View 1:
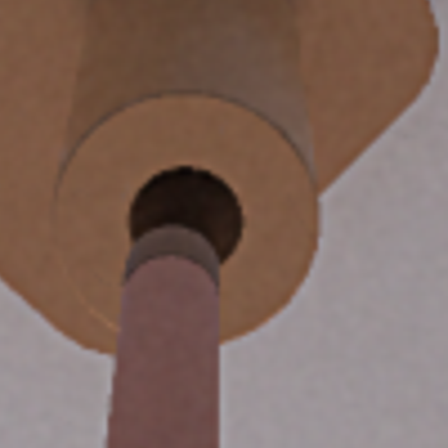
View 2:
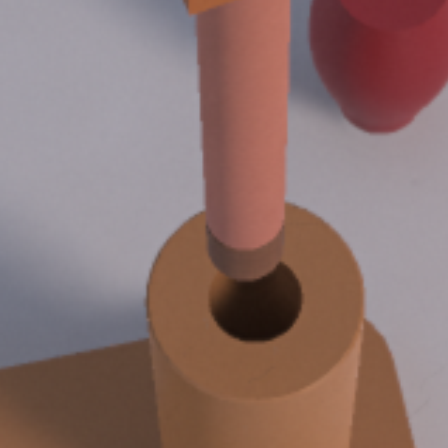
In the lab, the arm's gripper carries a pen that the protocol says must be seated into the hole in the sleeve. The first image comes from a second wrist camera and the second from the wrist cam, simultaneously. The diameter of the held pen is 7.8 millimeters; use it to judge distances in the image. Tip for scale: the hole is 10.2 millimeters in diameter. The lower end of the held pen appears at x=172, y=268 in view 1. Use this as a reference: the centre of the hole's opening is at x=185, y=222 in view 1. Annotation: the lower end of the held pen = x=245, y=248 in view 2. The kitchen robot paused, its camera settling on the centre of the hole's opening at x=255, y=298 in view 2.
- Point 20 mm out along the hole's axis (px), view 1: x=183, y=290
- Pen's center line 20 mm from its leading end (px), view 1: x=167, y=345
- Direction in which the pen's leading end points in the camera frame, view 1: [0.00, -0.31, 0.95]
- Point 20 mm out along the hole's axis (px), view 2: x=255, y=227
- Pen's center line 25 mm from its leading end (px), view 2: x=244, y=148
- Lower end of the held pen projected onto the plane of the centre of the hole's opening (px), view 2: x=245, y=302
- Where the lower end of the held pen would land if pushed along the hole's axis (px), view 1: x=174, y=215
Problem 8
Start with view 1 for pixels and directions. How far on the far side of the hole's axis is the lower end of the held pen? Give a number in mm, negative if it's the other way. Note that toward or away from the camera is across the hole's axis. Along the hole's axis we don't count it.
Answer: -0.5
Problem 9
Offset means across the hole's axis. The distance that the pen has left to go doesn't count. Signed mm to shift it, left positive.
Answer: -1.0 mm
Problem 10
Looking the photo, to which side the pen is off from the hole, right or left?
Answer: Left
